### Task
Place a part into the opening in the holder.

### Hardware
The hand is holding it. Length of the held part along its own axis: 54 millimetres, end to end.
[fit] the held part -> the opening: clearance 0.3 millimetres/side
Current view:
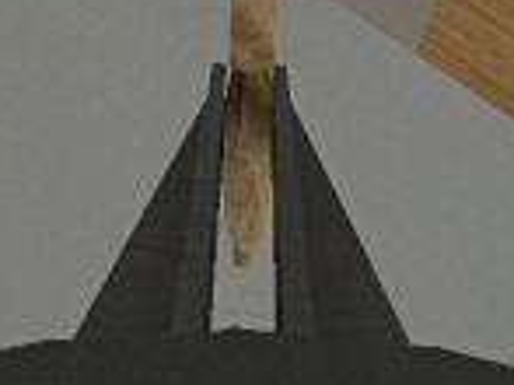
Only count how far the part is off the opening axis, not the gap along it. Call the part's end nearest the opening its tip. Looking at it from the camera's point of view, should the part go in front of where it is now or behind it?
front
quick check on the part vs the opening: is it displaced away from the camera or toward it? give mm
away from the camera, 2.9 mm
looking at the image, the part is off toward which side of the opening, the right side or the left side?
the right side
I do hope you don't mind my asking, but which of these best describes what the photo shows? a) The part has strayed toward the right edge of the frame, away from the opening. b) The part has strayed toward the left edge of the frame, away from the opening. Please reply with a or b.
a
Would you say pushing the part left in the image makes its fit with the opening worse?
No
